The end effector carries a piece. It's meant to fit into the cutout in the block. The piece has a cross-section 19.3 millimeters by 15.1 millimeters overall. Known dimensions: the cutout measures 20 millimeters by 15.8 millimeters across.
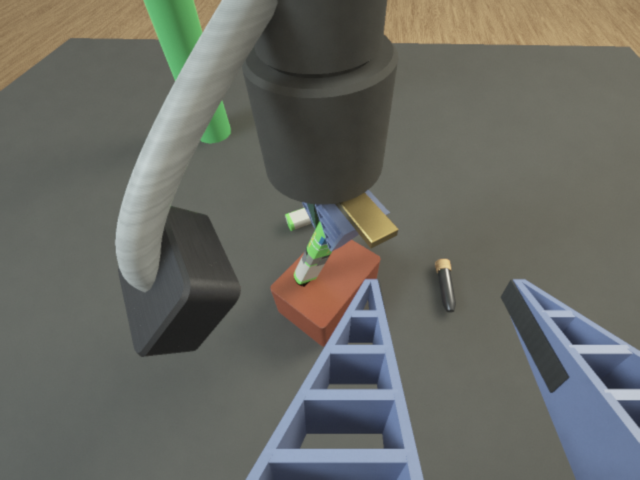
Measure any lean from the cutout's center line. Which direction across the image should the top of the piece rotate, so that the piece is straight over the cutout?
Left
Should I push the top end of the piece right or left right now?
Left
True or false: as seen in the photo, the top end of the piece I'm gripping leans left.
False
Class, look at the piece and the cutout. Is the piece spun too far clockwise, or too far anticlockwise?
clockwise
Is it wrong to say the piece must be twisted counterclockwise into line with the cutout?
No
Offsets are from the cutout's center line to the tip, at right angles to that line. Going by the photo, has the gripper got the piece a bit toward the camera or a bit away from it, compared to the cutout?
A bit toward the camera, 2 mm.
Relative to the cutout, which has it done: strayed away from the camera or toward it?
toward
